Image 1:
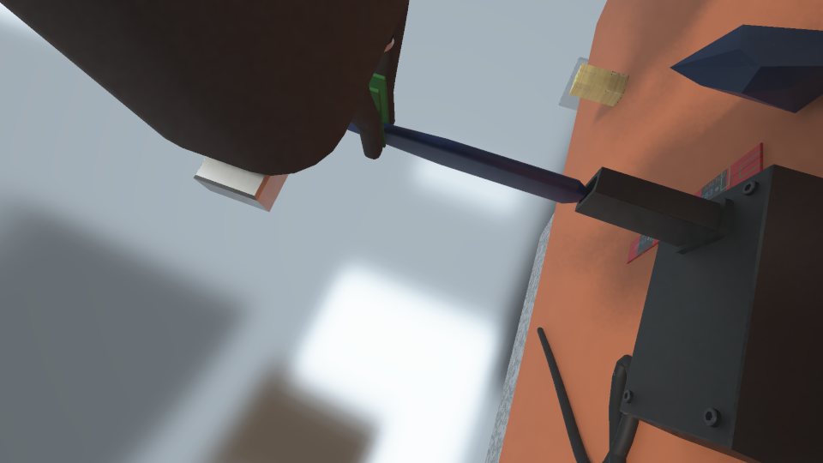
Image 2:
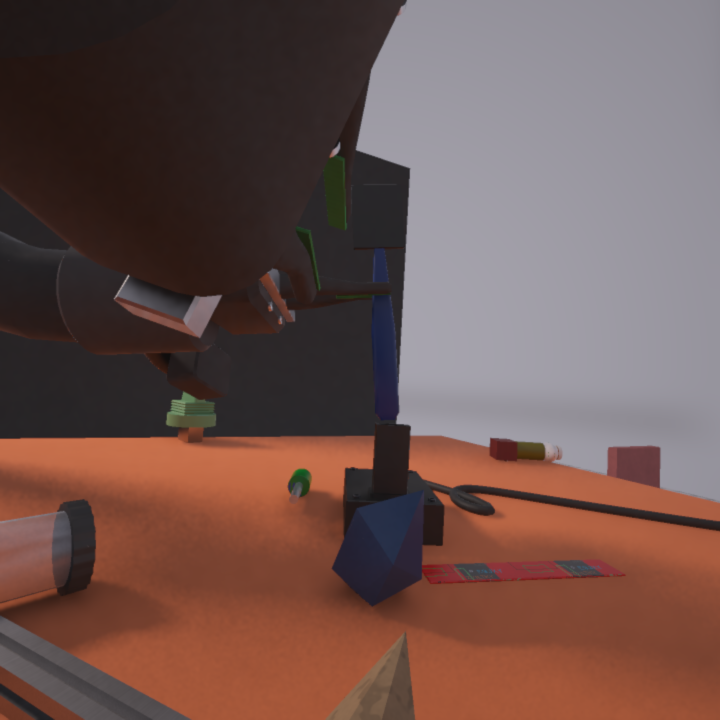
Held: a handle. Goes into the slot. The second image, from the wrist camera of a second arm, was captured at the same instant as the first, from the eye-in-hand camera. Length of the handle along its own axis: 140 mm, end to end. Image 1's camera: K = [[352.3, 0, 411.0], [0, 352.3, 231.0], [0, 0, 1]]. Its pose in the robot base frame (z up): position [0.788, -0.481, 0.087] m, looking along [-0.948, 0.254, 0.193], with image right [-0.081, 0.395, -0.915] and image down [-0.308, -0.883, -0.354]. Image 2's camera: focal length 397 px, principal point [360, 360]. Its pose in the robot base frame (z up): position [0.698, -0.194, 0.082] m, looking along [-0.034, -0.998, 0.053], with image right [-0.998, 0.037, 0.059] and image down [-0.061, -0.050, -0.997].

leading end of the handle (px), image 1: [581, 195]
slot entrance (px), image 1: [587, 190]
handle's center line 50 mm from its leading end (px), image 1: [442, 152]
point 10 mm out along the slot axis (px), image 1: [559, 181]
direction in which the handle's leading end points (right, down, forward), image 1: [0.94, 0.32, -0.08]
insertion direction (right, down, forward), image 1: [0.92, 0.35, -0.19]
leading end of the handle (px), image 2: [387, 419]
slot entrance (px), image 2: [392, 424]
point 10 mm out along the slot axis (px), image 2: [393, 406]
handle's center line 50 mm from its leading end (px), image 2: [383, 331]
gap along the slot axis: 0.2 cm
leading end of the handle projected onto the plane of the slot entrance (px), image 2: [387, 423]
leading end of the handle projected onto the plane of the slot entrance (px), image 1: [587, 197]
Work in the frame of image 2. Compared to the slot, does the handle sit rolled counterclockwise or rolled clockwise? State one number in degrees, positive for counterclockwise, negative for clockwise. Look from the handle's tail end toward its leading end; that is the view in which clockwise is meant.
0
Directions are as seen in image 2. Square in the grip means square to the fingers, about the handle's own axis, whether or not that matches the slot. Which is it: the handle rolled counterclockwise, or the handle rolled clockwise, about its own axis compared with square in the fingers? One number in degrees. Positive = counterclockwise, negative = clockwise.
0
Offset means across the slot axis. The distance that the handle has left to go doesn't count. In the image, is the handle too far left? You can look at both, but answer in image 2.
Yes
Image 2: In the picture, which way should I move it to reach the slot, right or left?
right
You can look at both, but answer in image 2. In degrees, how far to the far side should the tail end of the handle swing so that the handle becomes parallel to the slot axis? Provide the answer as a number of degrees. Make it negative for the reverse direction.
-3
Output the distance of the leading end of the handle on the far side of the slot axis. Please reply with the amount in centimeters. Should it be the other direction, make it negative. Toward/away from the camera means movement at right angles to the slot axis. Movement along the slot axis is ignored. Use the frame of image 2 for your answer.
0.4
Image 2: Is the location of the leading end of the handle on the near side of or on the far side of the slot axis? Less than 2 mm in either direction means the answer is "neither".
far side
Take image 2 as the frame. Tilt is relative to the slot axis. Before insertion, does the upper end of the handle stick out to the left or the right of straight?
left
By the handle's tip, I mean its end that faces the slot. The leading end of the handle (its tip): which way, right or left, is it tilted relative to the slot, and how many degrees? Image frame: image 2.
Right, 6°
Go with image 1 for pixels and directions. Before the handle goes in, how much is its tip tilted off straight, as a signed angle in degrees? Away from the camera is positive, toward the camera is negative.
+7°
